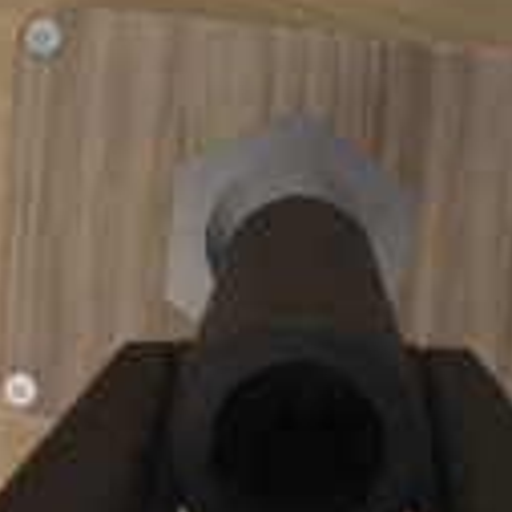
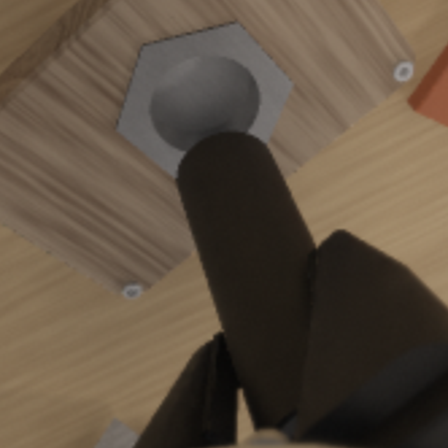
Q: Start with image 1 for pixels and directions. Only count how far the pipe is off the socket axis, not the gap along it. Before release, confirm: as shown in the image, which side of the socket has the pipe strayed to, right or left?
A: Right
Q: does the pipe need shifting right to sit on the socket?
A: no
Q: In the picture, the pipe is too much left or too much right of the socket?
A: Too much right
